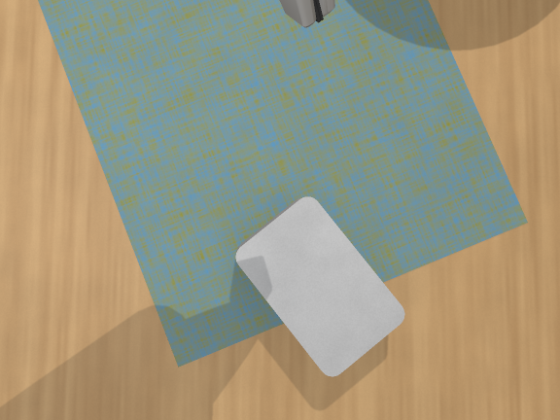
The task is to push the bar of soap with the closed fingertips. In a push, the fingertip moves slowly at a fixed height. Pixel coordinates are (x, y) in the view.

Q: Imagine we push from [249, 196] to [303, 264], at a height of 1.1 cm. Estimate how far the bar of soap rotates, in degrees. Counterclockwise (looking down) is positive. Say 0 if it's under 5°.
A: 0
